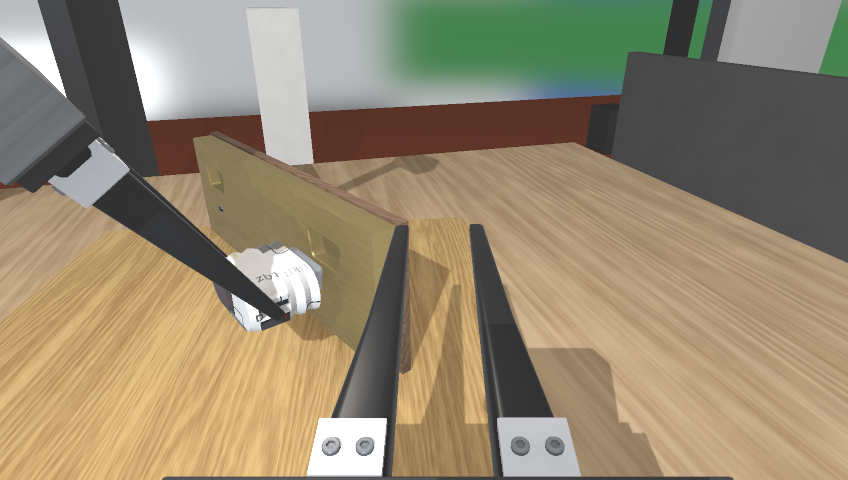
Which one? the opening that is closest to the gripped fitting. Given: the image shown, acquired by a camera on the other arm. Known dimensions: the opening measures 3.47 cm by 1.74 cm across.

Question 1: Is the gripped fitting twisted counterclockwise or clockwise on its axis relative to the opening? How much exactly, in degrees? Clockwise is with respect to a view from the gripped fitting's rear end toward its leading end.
0°
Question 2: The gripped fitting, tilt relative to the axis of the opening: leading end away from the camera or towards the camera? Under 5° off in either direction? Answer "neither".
neither
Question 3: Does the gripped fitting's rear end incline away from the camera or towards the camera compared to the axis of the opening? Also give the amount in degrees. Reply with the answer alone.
Away, 1°
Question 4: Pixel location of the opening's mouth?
x=323, y=250
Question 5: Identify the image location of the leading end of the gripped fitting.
x=308, y=269
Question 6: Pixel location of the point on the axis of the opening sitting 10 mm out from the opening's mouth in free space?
x=308, y=255
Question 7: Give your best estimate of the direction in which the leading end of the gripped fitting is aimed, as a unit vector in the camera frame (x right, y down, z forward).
[0.77, -0.26, 0.58]
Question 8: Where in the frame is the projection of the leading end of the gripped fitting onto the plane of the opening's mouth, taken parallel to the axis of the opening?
x=327, y=262
